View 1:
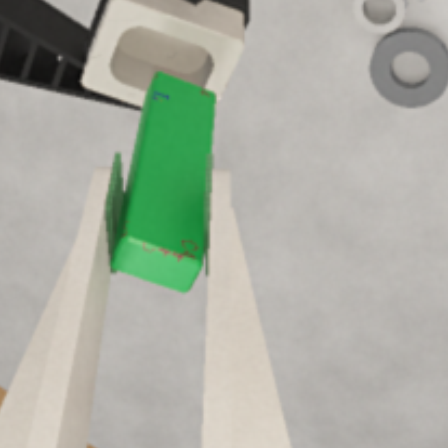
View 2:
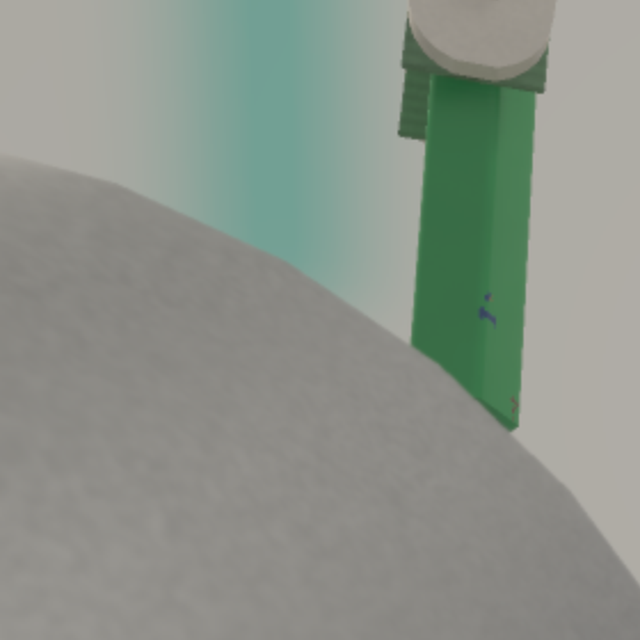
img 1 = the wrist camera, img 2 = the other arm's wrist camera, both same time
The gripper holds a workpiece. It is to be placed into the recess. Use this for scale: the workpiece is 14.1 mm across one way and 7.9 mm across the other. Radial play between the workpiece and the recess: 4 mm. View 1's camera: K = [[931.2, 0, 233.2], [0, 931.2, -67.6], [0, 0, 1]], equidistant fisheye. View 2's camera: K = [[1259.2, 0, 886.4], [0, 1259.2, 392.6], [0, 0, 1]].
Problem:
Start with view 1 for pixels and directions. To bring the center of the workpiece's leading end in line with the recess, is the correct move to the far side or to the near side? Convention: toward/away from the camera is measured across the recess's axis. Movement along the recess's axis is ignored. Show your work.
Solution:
View 1: leading end at [180, 95], recess at [161, 65]
View 2: leading end at [464, 418], recess at [439, 493]
Let g be the gap along the axis, d the offset away from view 1's camera, and s the offset to the right in view 1
s ≈ 4.9 mm
In view 1 it looks 5.7 mm out along the axis: 0.51 g + 0.86 d - 0.02 s = 5.7
In view 2 it looks 8.1 mm out along the axis: 0.98 g + 0.02 d - 0.19 s = 8.1
Solving: g = 9.2 mm, d = 1.3 mm
Answer: Near side
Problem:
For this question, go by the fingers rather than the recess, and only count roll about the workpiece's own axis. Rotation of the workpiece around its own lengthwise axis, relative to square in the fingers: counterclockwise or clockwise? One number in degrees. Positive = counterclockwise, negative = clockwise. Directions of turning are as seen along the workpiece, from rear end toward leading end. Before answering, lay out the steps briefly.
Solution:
Across its leading end, its midline runs from [152, 84] to [209, 105]
Square in the fingers, that would run from [150, 94] to [211, 95]
So it's rolled about 23° clockwise
Answer: -23
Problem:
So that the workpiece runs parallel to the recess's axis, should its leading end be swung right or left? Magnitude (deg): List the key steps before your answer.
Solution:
Leading end at [180, 95]
50 mm back along its center line: [159, 243]
If it were straight, that would be at [167, 251]
The difference has a component of 8.7 px left
At about 5.93 px/mm, that's 8.7 / 5.93 = 1.5 mm
Its rear end leans asin(1.5 / 50) = 2° that way, so its leading end points right
Answer: Left, 2°
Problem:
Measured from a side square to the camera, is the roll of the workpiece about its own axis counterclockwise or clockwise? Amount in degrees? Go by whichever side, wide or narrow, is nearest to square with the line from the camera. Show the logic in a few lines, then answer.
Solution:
Across its leading end, its midline runs from [152, 84] to [209, 105]
Square to the camera, that would run from [150, 90] to [211, 99]
So it's rolled about 14° clockwise
Answer: Clockwise, 14°
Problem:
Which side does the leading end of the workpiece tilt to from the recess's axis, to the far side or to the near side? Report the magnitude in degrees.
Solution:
Far side, 2°
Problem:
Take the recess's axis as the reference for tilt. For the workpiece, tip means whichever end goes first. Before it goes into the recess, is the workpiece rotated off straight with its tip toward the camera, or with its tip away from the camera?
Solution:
It's rotated with its tip away from the camera.
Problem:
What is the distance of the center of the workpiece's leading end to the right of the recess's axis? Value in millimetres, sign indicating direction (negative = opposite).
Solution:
+4.9
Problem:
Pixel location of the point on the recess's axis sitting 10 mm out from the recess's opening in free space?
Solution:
[158, 89]
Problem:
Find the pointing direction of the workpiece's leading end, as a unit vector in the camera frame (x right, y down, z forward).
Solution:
[0.02, -0.35, 0.94]
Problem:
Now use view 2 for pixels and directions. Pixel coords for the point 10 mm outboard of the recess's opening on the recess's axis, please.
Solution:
[449, 398]
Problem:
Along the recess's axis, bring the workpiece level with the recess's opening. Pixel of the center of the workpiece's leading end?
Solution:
[456, 503]
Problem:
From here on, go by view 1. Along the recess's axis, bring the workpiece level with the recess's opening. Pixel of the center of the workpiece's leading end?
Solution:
[182, 73]
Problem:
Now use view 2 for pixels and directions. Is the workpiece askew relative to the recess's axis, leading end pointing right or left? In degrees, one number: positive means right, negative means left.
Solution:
+2
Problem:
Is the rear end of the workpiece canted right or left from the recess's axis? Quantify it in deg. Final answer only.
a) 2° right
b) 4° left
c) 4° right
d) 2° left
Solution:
d
